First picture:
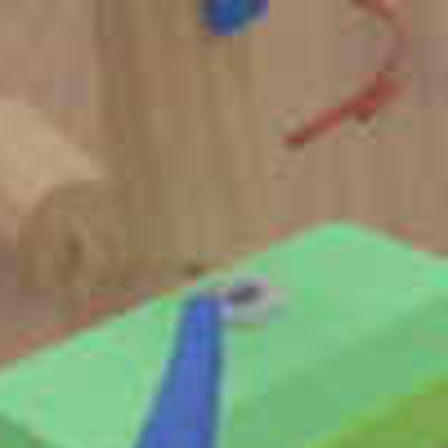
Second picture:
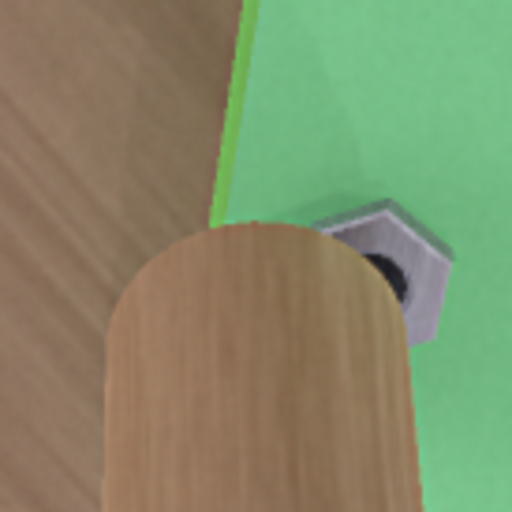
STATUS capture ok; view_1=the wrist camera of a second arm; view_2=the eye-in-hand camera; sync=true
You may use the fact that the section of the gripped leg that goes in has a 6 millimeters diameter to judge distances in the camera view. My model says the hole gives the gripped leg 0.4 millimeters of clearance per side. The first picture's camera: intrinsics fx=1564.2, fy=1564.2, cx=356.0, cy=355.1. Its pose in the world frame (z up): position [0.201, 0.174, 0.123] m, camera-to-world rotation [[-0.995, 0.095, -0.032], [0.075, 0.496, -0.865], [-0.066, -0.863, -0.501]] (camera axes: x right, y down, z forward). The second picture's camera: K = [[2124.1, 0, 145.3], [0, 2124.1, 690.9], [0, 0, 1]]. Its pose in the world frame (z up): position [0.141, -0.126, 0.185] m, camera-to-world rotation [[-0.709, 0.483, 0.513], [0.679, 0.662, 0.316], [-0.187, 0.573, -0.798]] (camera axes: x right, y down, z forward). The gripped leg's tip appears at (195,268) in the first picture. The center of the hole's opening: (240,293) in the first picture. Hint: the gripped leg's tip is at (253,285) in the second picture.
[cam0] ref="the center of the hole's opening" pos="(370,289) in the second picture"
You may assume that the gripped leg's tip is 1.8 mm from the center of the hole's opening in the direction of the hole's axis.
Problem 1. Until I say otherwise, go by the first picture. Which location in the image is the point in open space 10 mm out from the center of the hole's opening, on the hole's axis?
(234,242)
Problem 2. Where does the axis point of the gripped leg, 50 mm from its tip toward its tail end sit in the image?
(170,22)
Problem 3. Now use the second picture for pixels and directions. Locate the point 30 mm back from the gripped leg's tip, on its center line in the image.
(260,472)
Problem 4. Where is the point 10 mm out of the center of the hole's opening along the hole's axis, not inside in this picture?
(359,335)
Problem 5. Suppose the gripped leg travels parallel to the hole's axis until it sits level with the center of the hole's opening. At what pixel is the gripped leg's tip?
(256,277)
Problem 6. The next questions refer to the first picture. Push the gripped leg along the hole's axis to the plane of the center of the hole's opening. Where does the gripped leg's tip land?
(196,277)
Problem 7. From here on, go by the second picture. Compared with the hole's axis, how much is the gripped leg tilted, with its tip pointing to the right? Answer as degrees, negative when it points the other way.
-11
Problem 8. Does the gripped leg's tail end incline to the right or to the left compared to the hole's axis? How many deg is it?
right, 11°
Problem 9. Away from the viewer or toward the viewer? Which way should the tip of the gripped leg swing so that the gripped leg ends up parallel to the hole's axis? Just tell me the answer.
away
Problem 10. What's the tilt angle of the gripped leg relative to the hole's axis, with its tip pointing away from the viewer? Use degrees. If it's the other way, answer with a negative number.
-5
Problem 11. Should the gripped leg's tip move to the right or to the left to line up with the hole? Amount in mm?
right, 10.9 mm
